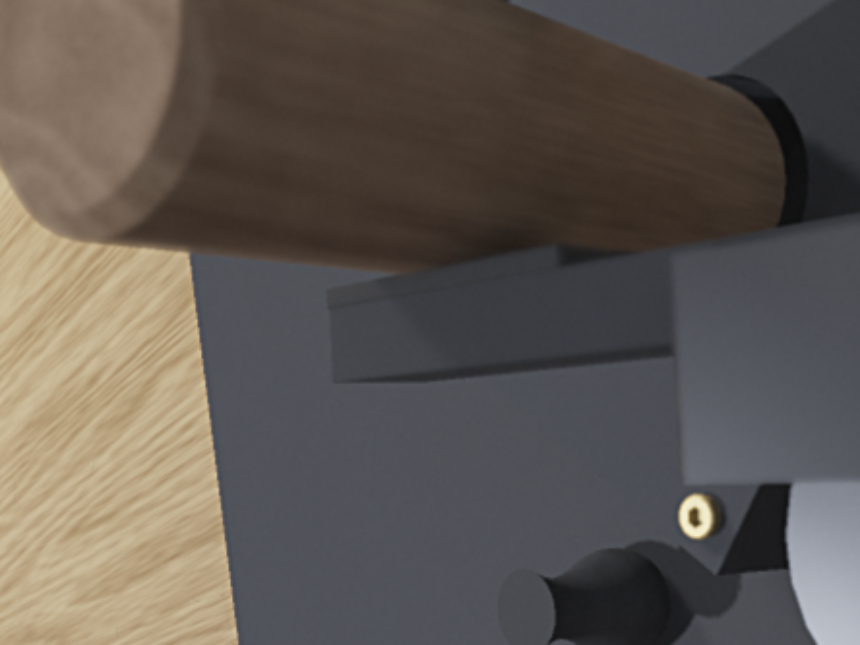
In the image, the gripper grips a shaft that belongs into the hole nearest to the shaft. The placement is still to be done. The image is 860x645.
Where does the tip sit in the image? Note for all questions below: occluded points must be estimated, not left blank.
[688, 193]
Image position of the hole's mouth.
[709, 193]
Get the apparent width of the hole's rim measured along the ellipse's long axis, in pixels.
240
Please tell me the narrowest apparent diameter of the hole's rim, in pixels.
180
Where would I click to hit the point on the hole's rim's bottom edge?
[684, 309]
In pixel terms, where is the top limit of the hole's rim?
[733, 74]
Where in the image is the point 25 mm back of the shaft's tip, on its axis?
[584, 169]
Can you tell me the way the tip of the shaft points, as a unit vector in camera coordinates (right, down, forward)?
[0.64, 0.00, 0.77]
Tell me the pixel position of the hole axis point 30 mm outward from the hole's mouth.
[541, 164]
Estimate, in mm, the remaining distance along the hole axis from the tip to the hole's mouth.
4.7 mm
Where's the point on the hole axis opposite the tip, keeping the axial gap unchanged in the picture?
[685, 189]
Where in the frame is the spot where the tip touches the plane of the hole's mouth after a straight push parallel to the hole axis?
[711, 198]
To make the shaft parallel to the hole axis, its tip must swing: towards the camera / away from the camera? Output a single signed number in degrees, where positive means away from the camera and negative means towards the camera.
-13
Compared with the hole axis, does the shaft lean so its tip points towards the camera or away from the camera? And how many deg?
13° away
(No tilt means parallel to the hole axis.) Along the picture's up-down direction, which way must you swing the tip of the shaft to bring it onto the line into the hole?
Upward
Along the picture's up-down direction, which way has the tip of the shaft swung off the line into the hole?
Downward
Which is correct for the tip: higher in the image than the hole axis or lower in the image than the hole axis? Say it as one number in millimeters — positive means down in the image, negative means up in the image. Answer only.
0.5
